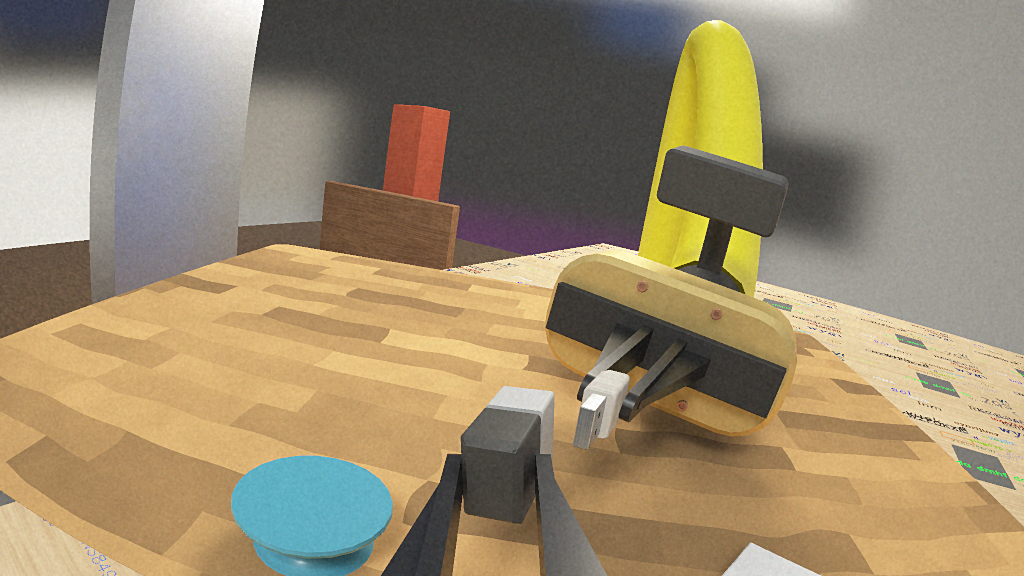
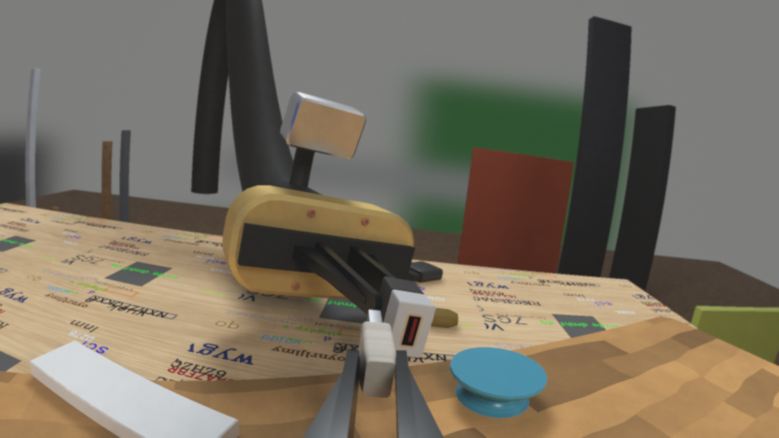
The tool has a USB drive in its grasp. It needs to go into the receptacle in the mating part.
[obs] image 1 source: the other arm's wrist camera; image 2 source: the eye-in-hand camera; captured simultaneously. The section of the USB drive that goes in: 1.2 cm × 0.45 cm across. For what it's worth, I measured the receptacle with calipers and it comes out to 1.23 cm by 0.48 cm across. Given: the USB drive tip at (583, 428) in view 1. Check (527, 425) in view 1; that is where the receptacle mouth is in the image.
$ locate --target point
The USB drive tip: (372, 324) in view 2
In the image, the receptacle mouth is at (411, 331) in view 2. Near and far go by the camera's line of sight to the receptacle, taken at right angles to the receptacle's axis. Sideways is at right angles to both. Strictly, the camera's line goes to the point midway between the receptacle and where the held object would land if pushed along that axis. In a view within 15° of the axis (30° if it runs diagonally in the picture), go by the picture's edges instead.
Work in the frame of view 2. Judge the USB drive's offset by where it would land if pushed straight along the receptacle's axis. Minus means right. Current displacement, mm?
11.4 mm
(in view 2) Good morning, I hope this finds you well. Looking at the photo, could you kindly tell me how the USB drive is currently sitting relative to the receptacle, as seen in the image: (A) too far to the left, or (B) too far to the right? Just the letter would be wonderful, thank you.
A
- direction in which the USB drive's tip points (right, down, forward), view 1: [-0.40, 0.12, -0.91]
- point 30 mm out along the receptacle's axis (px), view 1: (553, 385)
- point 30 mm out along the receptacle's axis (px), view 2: (436, 370)
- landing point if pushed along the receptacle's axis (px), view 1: (583, 429)
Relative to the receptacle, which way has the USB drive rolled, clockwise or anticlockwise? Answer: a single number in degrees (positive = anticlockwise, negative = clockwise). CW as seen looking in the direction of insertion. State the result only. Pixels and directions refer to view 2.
7
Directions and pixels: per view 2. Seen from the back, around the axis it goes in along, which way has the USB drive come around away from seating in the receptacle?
Counterclockwise
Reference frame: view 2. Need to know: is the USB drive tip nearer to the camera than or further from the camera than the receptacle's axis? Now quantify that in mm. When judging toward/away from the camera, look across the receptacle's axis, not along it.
nearer, 10.2 mm
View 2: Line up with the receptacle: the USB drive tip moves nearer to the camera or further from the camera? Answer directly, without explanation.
further
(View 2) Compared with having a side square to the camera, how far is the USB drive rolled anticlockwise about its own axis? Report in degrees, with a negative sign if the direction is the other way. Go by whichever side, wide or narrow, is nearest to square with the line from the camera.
-12
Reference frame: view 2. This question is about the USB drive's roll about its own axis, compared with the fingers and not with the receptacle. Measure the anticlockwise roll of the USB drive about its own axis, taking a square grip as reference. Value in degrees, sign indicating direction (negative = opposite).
-8
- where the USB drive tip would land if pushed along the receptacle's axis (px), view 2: (372, 323)
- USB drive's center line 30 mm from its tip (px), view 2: (377, 370)
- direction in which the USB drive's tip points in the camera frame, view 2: [-0.09, -0.23, 0.97]
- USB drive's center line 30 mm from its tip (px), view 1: (610, 395)
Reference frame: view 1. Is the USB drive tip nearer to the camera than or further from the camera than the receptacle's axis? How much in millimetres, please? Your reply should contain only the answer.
nearer, 6.5 mm
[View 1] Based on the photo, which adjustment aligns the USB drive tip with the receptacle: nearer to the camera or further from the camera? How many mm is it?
further, 6.5 mm
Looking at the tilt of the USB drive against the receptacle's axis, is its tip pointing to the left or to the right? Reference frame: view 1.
left
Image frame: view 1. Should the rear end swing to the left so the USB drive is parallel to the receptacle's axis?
yes
